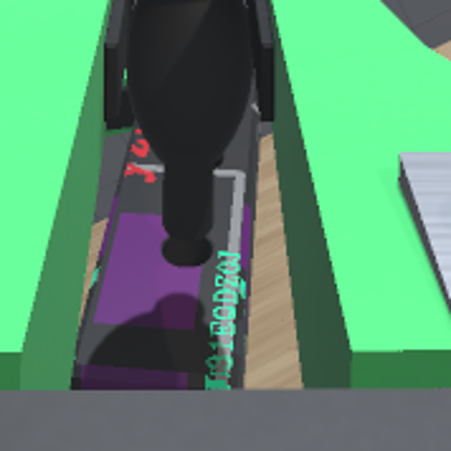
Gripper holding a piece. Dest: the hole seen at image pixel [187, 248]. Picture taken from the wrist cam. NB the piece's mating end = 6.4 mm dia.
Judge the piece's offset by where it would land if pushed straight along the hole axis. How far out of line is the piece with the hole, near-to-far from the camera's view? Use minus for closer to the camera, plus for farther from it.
-7.0 mm
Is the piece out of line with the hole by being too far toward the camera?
Yes
